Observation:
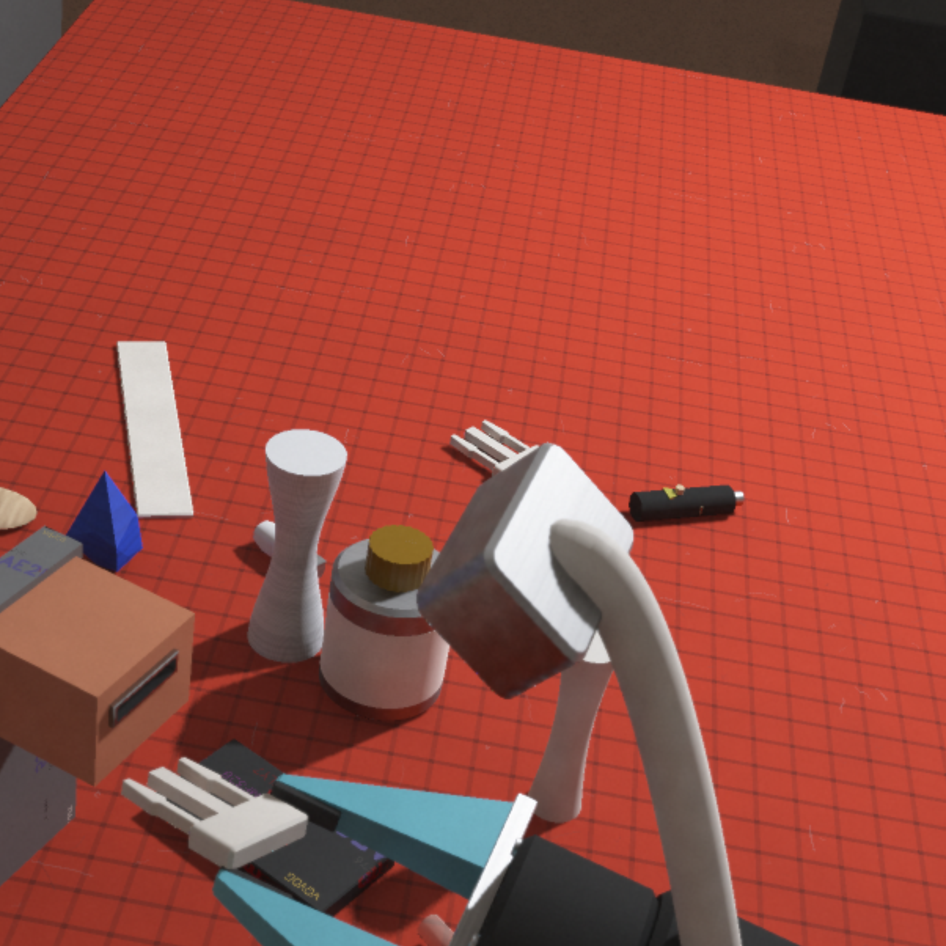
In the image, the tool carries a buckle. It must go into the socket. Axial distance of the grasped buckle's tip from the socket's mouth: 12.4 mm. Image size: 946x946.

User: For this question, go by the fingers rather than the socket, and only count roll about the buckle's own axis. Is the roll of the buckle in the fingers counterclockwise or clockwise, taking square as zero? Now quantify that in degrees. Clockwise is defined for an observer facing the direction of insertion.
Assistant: Clockwise, 18°

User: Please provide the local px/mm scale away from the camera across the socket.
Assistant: 1.6

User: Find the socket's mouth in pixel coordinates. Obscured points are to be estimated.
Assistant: [147, 689]

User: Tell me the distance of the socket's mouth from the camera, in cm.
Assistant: 48.0 cm

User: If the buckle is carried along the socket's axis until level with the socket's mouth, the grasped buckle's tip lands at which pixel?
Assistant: [115, 755]

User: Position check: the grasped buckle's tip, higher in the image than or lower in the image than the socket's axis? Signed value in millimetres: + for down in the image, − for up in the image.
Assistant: 19.4

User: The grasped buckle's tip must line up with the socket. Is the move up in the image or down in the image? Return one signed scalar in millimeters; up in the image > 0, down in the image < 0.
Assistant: 19.4

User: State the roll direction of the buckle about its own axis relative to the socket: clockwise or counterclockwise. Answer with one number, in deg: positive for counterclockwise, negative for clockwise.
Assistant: -15

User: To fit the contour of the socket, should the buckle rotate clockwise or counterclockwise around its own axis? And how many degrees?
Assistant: Counterclockwise, 15°

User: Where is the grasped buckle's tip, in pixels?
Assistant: [153, 775]

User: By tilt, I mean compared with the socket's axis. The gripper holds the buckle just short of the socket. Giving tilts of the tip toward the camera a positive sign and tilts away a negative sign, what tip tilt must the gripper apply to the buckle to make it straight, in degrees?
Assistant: +13°

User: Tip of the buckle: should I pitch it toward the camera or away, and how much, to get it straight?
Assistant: Toward, 13°

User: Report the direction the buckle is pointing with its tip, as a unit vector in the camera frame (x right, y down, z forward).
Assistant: [-0.78, -0.32, 0.54]

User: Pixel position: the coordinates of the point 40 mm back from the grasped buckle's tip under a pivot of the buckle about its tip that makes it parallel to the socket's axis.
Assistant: [280, 841]

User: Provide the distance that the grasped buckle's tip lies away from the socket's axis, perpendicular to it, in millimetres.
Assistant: 19.6 mm
